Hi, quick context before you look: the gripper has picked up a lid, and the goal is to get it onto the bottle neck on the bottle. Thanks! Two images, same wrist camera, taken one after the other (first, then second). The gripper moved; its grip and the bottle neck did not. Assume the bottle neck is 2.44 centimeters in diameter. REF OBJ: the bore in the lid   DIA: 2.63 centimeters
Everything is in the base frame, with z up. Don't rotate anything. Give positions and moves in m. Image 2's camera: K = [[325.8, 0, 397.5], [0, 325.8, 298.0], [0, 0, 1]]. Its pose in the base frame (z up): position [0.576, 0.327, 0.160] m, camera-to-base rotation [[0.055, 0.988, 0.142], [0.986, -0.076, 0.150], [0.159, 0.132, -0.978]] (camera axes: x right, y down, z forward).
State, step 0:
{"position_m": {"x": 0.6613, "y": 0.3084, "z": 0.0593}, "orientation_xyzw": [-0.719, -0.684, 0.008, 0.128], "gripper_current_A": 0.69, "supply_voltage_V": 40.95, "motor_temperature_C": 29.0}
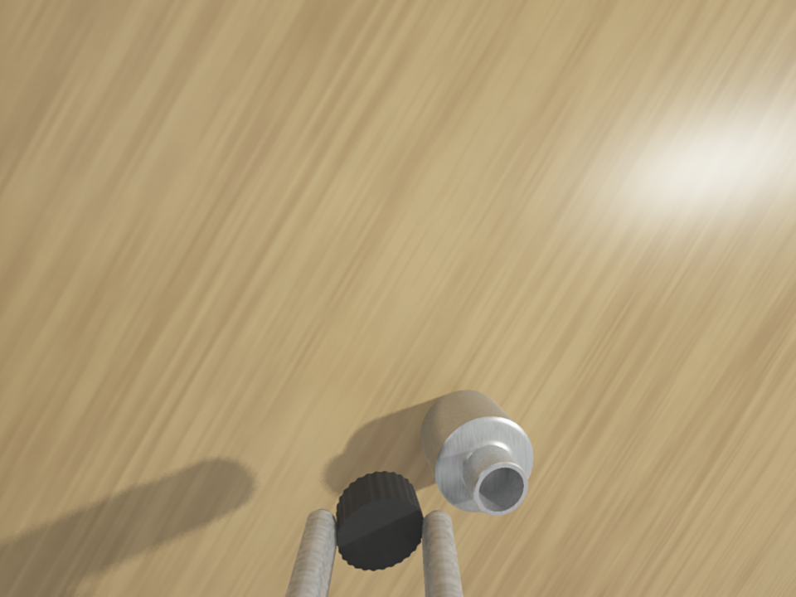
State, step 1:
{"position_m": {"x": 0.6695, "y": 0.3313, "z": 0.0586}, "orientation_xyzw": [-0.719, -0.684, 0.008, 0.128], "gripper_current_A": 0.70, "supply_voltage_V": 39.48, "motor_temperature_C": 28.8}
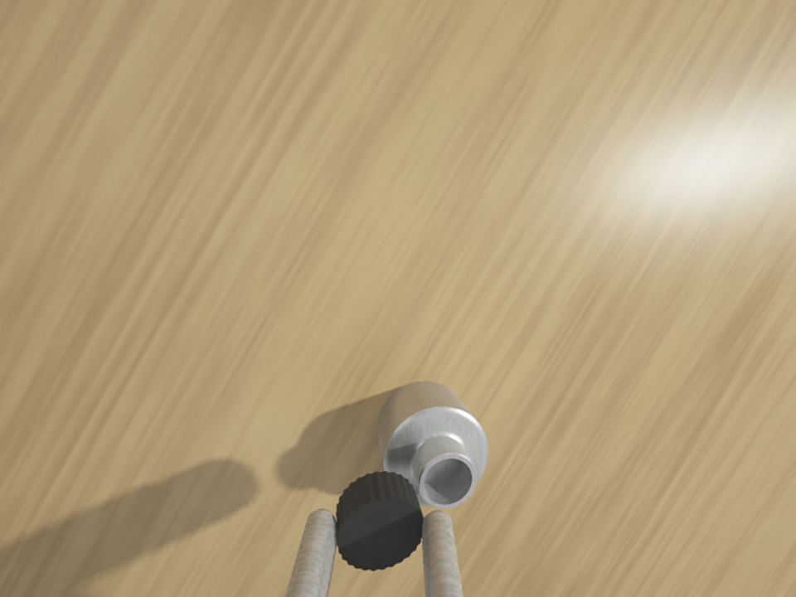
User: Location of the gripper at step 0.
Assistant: {"x": 0.6613, "y": 0.3084, "z": 0.0593}

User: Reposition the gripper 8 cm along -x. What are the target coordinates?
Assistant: {"x": 0.5895, "y": 0.3313, "z": 0.0586}

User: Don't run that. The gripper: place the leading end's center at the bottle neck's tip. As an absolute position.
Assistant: {"x": 0.6682, "y": 0.3603, "z": 0.0544}
